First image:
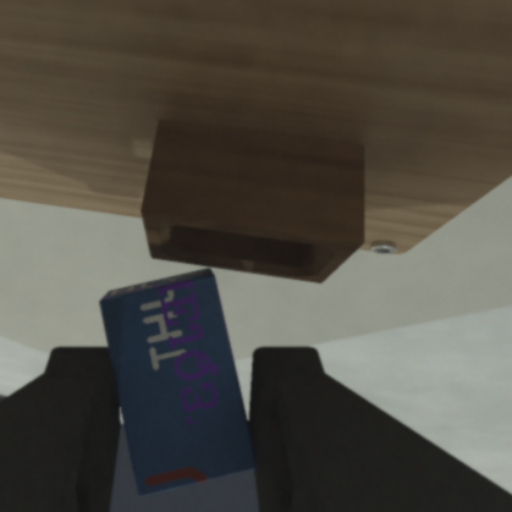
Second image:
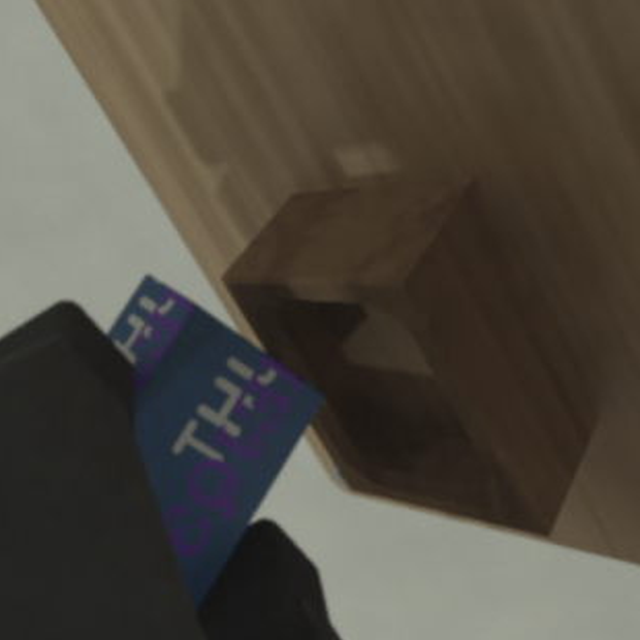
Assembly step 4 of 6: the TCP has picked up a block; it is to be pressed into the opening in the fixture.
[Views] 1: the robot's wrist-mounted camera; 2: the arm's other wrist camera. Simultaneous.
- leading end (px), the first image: (157, 282)
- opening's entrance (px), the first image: (242, 253)
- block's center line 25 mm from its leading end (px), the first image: (196, 463)
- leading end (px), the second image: (235, 333)
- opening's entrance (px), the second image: (372, 401)
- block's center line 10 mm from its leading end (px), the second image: (170, 435)
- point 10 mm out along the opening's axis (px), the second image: (314, 493)
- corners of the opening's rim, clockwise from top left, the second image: (258, 307), (387, 313), (495, 504), (360, 474)
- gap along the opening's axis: 4.3 mm
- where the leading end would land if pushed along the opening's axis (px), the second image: (261, 299)
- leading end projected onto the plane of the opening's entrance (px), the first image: (162, 253)
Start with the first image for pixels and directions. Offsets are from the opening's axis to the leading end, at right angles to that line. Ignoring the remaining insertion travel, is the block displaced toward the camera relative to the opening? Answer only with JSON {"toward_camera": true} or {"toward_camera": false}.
{"toward_camera": false}
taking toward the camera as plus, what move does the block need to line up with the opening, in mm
+6.1 mm
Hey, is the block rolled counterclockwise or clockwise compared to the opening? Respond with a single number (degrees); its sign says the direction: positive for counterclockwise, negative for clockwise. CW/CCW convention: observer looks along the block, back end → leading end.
0
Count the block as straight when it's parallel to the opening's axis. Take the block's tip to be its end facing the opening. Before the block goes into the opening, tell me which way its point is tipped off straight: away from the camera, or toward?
Toward
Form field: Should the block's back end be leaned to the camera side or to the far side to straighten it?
The back end should be leaned 20° to the camera side.
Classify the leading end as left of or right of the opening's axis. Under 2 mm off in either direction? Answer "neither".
left
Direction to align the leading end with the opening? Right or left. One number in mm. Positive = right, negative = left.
+11.0
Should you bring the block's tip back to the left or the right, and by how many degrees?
The right, 21°
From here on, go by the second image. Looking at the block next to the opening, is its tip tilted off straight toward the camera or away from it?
Its tip is tilted off toward the camera.
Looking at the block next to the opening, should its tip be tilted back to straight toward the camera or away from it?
Its tip should be tilted back away from the camera.
